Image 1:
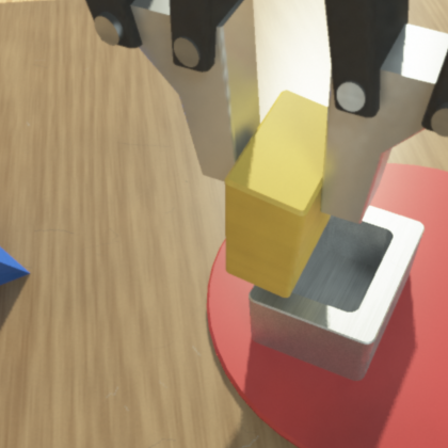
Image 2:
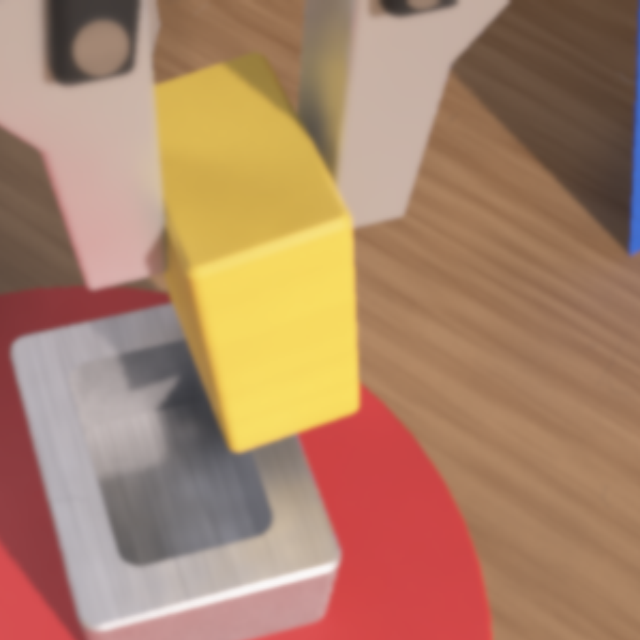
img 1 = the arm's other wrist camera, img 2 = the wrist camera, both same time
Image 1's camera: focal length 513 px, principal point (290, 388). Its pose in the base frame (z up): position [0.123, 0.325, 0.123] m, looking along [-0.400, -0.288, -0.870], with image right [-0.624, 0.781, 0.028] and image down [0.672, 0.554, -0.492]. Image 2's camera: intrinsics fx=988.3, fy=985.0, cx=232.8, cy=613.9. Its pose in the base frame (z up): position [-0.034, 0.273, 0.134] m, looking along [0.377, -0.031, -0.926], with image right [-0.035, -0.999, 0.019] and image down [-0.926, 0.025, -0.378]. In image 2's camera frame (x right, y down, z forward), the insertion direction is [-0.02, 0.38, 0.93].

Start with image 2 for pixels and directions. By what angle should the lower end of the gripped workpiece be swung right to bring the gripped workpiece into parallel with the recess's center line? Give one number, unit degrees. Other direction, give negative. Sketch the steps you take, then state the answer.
Lower end at (261, 351)
30 mm back along its center line: (229, 163)
If it were straight, that would be at (274, 172)
The difference has a component of 44.8 px left
At about 9.55 px/mm, that's 44.8 / 9.55 = 4.7 mm
Its back end leans asin(4.7 / 30) = 9° that way, so its lower end points right
Answer: -9

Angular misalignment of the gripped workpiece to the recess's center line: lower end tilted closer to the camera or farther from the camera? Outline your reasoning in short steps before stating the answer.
If it were straight, the gripped workpiece would be seen about 37° from end-on
It's seen about 41° from end-on
Its back end leans 41 - 37 = 4° farther from the camera, so its lower end points closer to the camera
Answer: Closer

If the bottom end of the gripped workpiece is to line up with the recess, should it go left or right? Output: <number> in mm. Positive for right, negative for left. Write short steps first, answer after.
Lower end at (261, 351), recess at (168, 446)
Gap along the axis ≈ 5.6 mm
Pushed straight in, it lands at (259, 377)
Its miss has a component of 90.2 px right
Scale that way ≈ 7.39 px/mm
Offset = 90.2 / 7.39 = 12.2 mm
Answer: -12.2

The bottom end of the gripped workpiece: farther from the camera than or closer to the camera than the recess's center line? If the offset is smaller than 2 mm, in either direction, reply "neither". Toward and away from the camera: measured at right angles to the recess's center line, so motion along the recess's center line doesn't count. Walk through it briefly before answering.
Image 2: lower end at (261, 351), recess at (168, 446)
Image 1: lower end at (279, 243), recess at (340, 258)
Let g be the gap along the axis, d the offset away from image 2's camera, and s the offset to the right in image 2
s ≈ 12.2 mm
In image 2 it looks 11.5 mm out along the axis: 0.53 g + 0.85 d - 0.07 s = 11.5
In image 1 it looks 1.6 mm out along the axis: 0.7 g - 0.62 d + 0.37 s = 1.6
Solving: g = 5.6 mm, d = 11.0 mm
Answer: Farther
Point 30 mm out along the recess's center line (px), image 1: (356, 160)
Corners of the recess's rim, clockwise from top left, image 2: (65, 366), (209, 333), (279, 531), (122, 571)
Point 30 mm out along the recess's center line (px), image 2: (157, 293)
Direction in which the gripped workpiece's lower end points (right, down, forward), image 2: [0.14, 0.42, 0.89]
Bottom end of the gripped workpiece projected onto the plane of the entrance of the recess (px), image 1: (279, 259)
